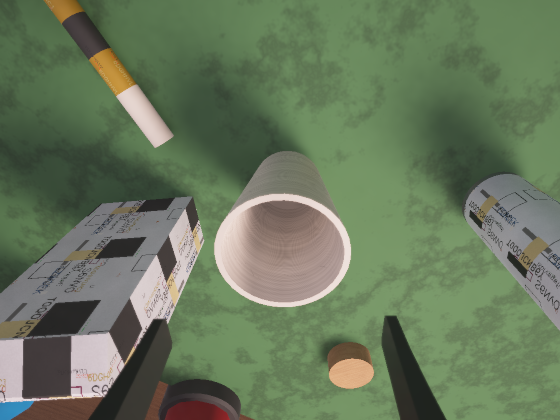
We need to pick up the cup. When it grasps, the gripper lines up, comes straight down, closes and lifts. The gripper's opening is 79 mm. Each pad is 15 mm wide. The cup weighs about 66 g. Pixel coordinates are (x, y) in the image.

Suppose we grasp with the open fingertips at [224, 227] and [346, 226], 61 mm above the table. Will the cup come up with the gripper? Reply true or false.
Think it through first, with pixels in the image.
Way in: clear.
The fingers overlap it by 40 mm from their tips.
Width at the pads: 72 mm
Once gripped, the pads press on it head-on.
Weight: about 66 g
Center of mass: [285, 210], 6 mm horizontally from the middle of where it's gripped
The pads can hold that.
Answer: true
